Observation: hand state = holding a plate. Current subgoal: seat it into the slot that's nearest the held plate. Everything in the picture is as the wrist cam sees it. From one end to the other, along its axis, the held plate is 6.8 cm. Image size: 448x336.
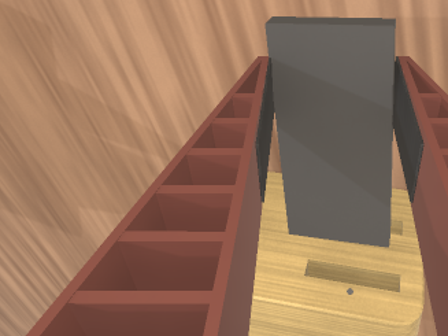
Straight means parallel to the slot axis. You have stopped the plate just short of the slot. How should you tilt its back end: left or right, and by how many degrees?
Right, 3.2°
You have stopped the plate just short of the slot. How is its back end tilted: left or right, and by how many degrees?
Left, 3.2°
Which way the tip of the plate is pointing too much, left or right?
It points too much to the right.
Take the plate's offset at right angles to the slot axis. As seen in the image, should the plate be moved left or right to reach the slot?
Right
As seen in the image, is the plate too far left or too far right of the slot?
Too far left
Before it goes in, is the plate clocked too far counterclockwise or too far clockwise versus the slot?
clockwise
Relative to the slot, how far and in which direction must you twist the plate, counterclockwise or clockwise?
Twist it 1.6° counterclockwise.
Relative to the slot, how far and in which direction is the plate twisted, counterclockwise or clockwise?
It's twisted 1.6° clockwise.
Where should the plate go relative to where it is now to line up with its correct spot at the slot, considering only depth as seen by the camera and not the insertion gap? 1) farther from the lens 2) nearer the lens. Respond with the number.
1
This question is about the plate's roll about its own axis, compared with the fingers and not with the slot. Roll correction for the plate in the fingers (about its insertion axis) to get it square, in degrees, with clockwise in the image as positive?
-13.2°
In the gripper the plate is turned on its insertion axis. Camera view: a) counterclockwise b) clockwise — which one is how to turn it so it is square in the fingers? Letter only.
a
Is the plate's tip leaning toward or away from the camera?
It's leaning toward the camera.
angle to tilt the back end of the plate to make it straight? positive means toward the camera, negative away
+6.0°
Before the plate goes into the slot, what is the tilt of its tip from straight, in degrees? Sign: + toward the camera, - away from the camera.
+6.0°
